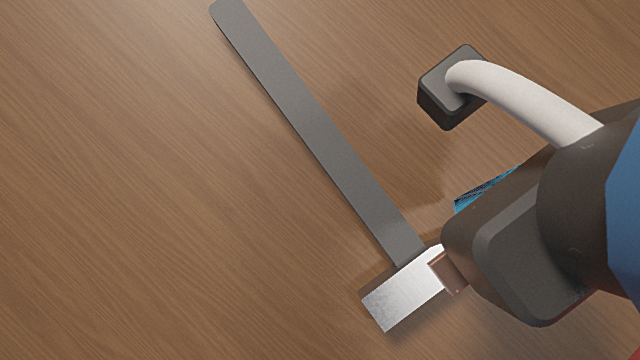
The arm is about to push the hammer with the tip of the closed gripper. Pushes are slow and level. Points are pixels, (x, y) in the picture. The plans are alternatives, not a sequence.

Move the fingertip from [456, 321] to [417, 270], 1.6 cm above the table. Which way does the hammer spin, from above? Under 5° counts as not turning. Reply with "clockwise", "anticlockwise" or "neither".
neither

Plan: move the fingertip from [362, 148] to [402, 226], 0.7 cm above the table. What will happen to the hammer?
It slides, and turns counterclockwise by about 10° (seen from above).

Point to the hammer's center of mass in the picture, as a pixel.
[404, 256]

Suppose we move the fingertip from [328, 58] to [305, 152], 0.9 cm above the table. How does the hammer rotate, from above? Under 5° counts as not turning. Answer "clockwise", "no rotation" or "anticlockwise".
anticlockwise

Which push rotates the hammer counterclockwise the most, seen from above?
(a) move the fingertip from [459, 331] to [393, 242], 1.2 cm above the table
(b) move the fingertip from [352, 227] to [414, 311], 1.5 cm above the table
(b)

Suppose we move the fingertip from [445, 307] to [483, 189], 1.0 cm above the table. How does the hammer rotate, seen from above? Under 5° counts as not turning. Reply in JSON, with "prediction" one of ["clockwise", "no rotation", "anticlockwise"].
{"prediction": "anticlockwise"}
